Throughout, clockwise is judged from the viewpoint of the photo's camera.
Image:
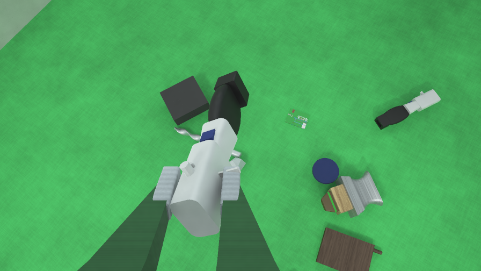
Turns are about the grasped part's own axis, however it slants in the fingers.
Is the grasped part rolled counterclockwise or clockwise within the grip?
Counterclockwise
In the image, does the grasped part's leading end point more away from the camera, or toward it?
Away
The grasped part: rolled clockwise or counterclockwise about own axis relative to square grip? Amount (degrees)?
26 deg counterclockwise
